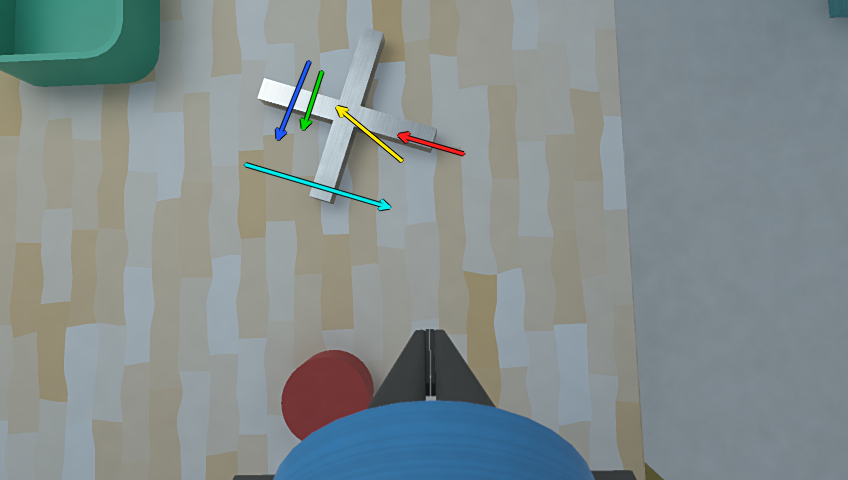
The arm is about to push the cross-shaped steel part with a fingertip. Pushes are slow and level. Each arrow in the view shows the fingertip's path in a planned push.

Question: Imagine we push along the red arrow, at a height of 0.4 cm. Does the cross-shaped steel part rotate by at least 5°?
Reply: No
